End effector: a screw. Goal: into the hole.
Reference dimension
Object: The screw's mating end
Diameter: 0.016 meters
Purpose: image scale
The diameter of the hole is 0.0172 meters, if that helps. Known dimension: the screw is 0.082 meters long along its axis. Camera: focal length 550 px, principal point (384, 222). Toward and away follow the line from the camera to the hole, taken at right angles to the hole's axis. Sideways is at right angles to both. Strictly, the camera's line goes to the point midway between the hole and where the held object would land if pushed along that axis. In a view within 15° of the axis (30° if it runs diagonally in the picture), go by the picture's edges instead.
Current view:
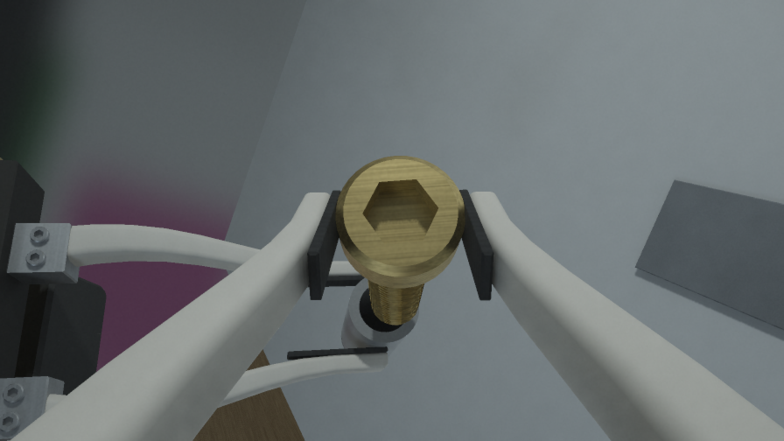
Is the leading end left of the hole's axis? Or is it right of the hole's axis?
Right
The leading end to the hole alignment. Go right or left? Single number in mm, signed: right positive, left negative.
-2.3
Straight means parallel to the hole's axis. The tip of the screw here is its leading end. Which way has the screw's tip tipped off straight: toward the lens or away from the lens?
Away from the lens, by 5°.
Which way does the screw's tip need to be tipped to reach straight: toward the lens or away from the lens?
Toward the lens, by 5°.
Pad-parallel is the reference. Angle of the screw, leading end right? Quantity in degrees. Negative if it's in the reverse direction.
-1
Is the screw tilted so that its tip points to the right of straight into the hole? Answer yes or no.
yes
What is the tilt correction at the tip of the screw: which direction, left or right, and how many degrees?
Left, 6°
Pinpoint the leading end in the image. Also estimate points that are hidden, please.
(395, 301)
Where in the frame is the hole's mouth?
(384, 306)
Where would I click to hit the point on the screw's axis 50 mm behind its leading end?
(397, 258)
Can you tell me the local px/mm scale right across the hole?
2.9
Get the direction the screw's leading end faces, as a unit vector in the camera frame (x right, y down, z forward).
[0.01, 0.34, 0.94]
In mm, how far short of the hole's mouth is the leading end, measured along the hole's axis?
Unclear from nearly end-on: roughly 0 to 11 mm. A look from the side would settle it.
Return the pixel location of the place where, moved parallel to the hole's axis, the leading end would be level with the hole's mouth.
(391, 307)
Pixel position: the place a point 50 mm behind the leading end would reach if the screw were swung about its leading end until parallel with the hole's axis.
(423, 252)
